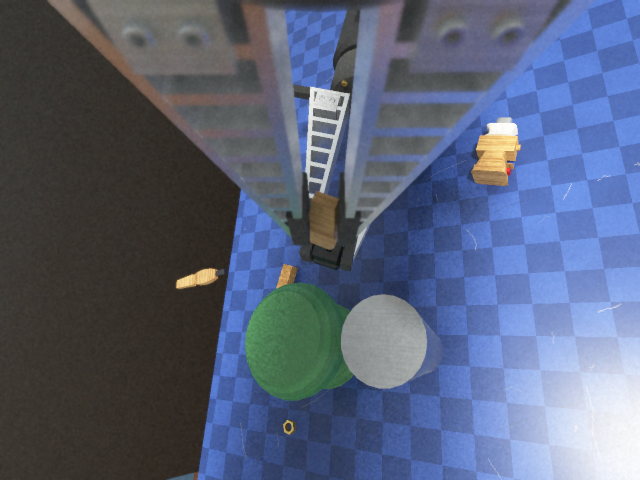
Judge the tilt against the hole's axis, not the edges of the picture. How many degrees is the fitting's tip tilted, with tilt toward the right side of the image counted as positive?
-5°
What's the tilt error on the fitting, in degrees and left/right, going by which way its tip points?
5° left
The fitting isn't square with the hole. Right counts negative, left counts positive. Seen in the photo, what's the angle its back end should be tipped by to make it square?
5°
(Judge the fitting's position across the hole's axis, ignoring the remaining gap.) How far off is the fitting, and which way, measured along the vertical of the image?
5.8 mm toward the bottom
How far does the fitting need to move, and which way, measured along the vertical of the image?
5.8 mm toward the top
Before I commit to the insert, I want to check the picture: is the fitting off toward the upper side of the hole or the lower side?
It's off toward the lower side in the picture.
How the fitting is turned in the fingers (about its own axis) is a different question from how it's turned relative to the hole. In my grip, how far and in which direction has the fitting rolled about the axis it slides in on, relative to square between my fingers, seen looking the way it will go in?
22° clockwise
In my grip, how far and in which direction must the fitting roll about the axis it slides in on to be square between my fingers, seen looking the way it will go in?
22° counterclockwise
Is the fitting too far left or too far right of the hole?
left
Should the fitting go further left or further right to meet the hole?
right
